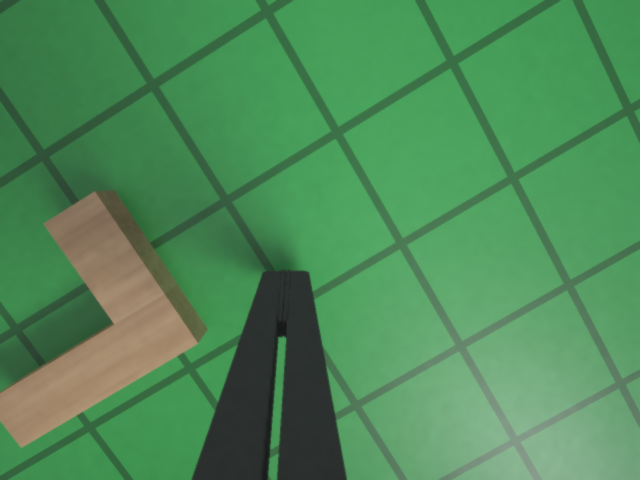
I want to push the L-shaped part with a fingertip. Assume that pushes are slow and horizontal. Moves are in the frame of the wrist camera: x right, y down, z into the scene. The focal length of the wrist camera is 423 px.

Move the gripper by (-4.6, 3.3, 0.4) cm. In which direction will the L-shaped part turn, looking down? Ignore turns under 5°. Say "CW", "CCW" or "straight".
CW

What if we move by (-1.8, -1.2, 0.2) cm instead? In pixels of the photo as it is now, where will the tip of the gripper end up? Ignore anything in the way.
(241, 245)
